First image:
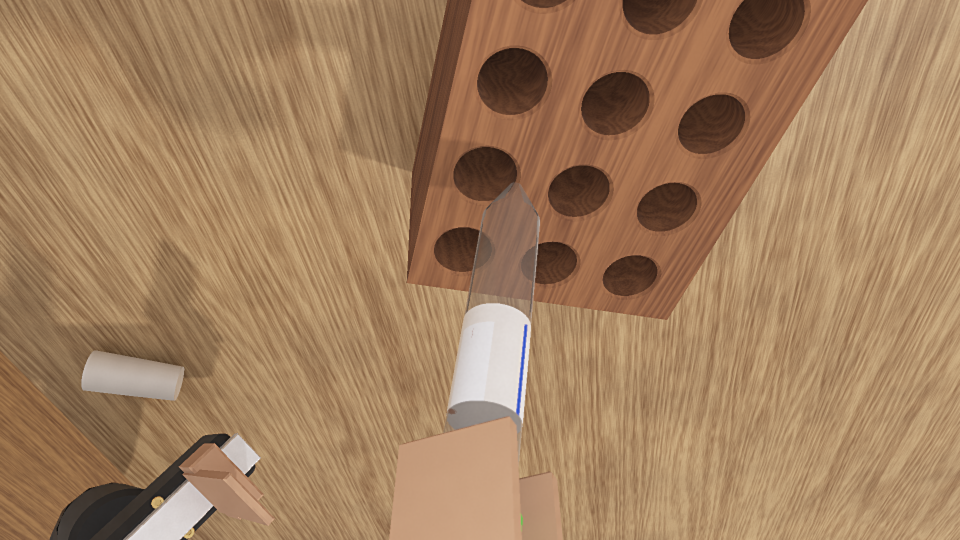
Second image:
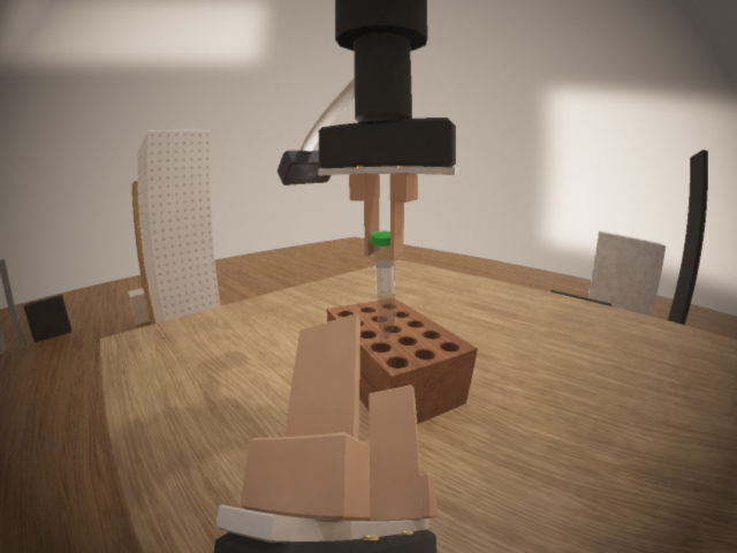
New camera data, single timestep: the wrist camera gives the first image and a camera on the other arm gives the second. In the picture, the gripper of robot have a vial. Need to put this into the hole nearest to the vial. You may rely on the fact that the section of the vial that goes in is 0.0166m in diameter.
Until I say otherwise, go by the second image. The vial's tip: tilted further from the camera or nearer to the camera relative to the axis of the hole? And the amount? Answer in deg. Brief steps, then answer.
If it were straight, the vial would be seen about 63° from end-on
It's seen about 52° from end-on
Its tail end leans 63 - 52 = 11° nearer to the camera, so its tip points further from the camera
Final answer: further, 11°
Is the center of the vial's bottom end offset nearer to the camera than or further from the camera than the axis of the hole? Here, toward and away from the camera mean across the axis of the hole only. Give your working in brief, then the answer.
The second image: tip at (387, 337), hole at (381, 346)
The first image: tip at (515, 187), hole at (485, 176)
Let g be the gap along the axis, d the offset away from the second image's camera, and s the offset to the right in the second image
s ≈ 5.7 mm
In the second image it looks 9.7 mm out along the axis: 0.87 g + 0.49 d - 0.01 s = 9.7
In the first image it looks 4.2 mm out along the axis: 0.55 g - 0.54 d + 0.63 s = 4.2
Solving: g = 7.5 mm, d = 6.5 mm
Final answer: further
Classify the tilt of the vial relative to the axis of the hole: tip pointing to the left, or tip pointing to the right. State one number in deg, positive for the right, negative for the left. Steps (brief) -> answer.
Tip at (387, 337)
50 mm back along its center line: (385, 293)
If it were straight, that would be at (389, 289)
The difference has a component of 3.4 px to the left
At about 1.09 px/mm, that's 3.4 / 1.09 = 3.1 mm
Its tail end leans asin(3.1 / 50) = 4° that way, so its tip points to the right
Final answer: 4
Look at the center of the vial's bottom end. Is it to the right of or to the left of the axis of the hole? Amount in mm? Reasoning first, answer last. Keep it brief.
Tip at (387, 337), hole at (381, 346)
Gap along the axis ≈ 7.5 mm
Pushed straight in, it lands at (386, 344)
Its miss has a component of 5.7 px to the right
Scale that way ≈ 1.01 px/mm
Offset = 5.7 / 1.01 = 5.6 mm
Final answer: right, 5.6 mm
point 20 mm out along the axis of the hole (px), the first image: (489, 215)
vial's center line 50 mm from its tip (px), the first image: (498, 316)
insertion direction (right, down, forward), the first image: [-0.06, -0.67, 0.74]
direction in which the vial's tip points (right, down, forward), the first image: [0.12, -0.73, 0.67]
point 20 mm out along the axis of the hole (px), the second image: (381, 328)
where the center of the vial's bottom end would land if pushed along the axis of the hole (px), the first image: (513, 174)
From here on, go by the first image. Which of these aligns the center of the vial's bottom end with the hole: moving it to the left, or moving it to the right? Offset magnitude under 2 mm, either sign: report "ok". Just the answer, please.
left
